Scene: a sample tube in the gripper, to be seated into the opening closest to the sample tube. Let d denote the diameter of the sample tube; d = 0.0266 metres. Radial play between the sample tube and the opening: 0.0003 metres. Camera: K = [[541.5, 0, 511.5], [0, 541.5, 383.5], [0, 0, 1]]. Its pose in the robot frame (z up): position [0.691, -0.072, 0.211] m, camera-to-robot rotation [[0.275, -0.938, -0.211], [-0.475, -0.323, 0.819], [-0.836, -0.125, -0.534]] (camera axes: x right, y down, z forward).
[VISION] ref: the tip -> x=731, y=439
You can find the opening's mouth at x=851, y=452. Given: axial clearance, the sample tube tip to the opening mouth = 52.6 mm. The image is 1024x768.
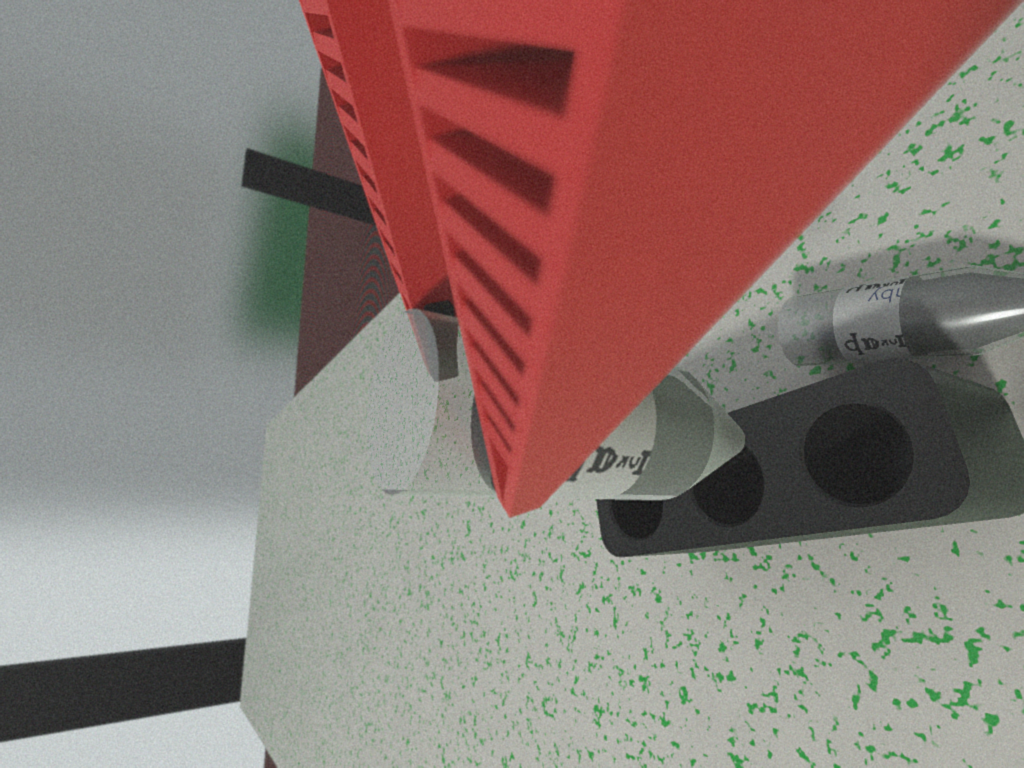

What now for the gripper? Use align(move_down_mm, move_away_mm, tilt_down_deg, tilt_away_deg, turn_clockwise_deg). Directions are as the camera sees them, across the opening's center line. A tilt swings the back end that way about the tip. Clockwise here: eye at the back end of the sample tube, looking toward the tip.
align(-0.1, -0.1, 0, 0, 0)

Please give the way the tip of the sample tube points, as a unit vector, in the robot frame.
[0.00, 0.00, -1.00]

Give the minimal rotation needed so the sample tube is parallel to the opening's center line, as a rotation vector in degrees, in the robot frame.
[0, 0, 0]

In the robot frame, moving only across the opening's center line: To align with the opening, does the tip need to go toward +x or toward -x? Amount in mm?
0.1 mm +x

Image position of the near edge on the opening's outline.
x=909, y=459

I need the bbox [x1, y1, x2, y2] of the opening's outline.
[802, 403, 909, 503]

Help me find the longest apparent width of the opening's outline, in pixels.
108

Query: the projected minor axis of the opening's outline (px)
99

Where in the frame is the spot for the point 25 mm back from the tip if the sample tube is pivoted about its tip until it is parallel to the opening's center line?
x=652, y=430

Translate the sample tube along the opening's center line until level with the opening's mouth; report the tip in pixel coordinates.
x=851, y=453
